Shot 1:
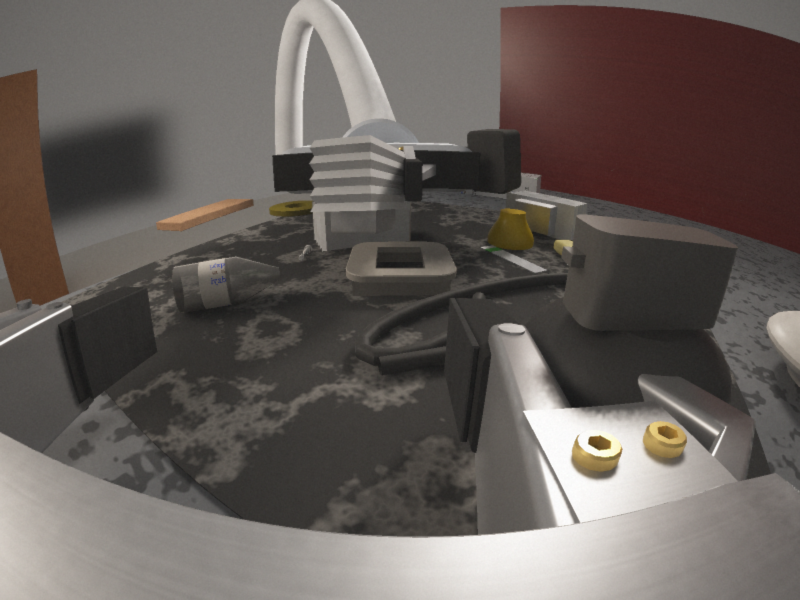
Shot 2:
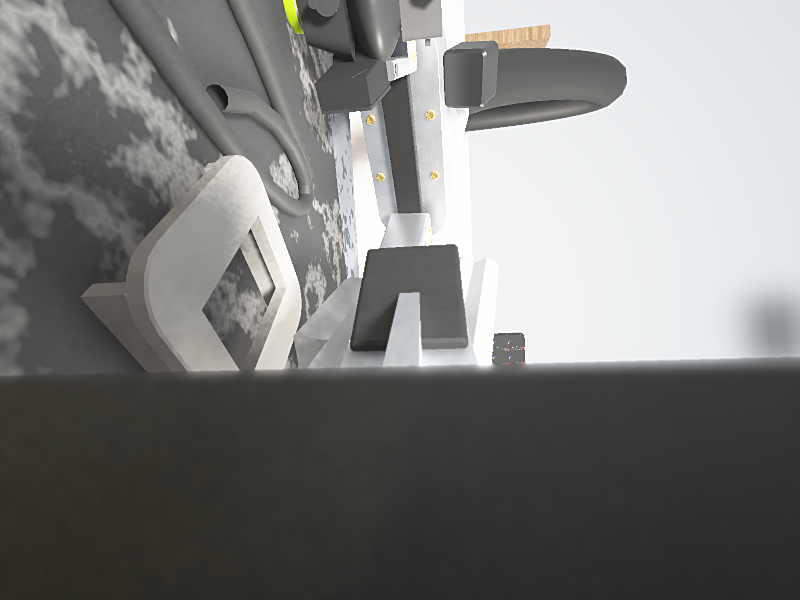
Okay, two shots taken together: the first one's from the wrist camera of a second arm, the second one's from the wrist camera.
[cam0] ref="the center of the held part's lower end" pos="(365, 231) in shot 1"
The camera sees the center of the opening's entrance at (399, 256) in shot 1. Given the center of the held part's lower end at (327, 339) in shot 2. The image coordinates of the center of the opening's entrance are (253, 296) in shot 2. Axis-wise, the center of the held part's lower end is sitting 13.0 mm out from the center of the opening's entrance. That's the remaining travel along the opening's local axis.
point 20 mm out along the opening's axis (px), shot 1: (399, 216)
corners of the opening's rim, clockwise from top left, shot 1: (377, 246), (420, 246), (425, 268), (374, 268)
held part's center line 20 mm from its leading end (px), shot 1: (364, 188)
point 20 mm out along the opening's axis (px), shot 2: (340, 291)
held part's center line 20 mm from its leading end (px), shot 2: (404, 348)
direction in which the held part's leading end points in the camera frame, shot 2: [-0.97, -0.09, 0.24]
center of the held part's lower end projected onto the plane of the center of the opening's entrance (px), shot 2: (277, 340)
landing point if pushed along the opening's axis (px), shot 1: (366, 257)
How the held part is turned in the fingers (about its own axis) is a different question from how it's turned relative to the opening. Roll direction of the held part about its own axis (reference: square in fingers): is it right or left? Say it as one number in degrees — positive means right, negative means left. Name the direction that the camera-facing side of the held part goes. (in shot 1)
-15.8
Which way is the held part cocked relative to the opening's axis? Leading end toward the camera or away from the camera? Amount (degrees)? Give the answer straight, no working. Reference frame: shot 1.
10.5° toward
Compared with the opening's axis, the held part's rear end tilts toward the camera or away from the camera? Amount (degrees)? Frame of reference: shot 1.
10.5° away
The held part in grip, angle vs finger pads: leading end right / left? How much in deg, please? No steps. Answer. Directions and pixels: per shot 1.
0.3° right
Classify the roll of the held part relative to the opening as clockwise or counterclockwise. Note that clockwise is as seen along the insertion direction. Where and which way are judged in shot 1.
clockwise
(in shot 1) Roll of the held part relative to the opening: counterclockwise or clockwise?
clockwise
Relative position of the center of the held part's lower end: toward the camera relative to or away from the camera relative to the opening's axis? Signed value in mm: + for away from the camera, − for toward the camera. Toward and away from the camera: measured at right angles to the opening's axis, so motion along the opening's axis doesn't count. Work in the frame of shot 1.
-0.4
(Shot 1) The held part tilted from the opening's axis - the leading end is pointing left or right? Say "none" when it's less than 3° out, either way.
none
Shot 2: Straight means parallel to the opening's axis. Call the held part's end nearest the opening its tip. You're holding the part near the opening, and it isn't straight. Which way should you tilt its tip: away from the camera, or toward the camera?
toward
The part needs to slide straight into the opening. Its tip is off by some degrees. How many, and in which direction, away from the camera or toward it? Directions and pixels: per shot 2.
7.3 degrees, away from the camera.
